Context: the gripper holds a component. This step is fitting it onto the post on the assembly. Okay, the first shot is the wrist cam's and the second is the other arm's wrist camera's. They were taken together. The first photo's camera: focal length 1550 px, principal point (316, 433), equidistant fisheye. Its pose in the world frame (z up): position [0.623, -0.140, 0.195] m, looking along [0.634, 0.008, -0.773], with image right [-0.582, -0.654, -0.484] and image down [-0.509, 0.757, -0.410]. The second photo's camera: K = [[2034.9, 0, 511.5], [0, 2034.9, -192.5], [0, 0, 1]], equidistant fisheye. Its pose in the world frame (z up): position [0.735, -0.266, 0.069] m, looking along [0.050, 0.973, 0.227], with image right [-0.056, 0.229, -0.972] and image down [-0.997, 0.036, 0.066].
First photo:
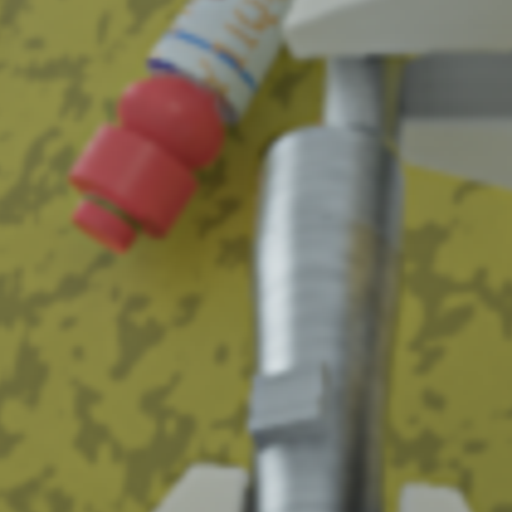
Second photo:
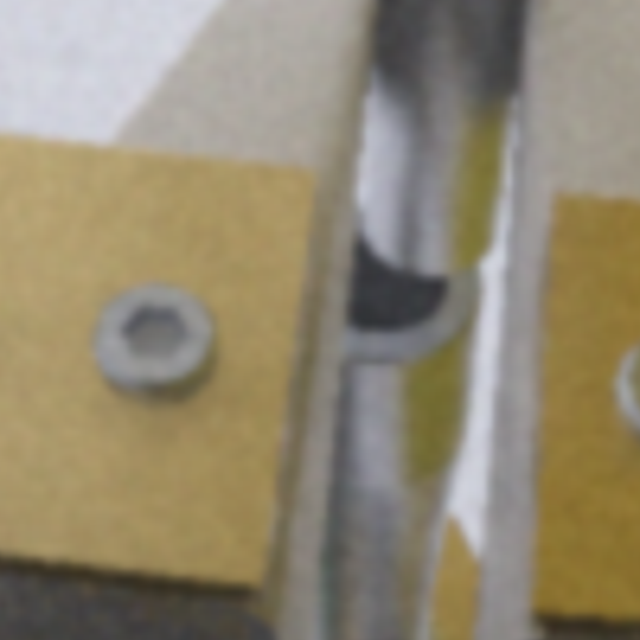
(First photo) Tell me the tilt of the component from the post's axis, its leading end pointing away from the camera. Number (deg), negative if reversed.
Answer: 0.2
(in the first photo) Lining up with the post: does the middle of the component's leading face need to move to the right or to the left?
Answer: right
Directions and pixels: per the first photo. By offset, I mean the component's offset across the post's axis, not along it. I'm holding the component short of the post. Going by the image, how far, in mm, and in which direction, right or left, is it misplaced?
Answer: 2.1 mm, left
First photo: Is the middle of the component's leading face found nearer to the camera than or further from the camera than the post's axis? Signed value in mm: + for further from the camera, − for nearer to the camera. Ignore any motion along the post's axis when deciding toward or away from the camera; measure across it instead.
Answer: -2.0
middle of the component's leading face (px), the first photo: (331, 183)
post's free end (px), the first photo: (358, 159)
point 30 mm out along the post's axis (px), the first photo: (337, 400)
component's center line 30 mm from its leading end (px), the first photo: (318, 443)
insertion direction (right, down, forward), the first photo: [0.07, -0.72, 0.69]
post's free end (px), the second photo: (431, 223)
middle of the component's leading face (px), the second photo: (379, 280)
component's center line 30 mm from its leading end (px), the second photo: (365, 570)
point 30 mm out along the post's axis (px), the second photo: (403, 522)
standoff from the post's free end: 6.5 mm
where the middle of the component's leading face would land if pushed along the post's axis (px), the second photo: (384, 205)
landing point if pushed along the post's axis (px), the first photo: (336, 138)
